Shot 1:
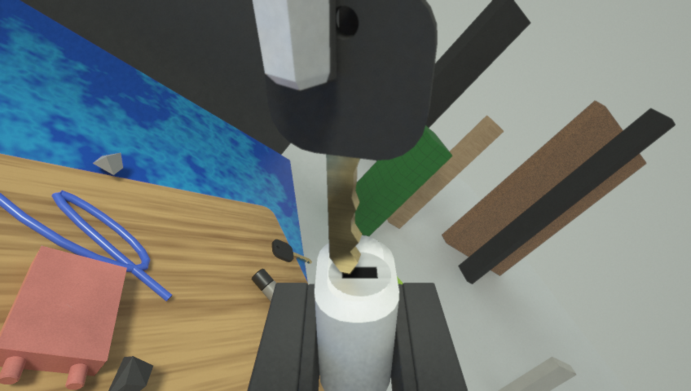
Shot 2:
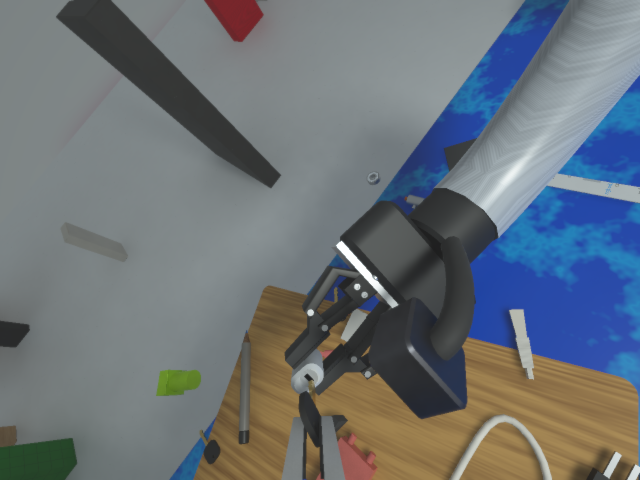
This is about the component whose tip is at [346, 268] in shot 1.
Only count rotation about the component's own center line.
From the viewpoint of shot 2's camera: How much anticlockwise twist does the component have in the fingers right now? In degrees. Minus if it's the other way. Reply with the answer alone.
26.4
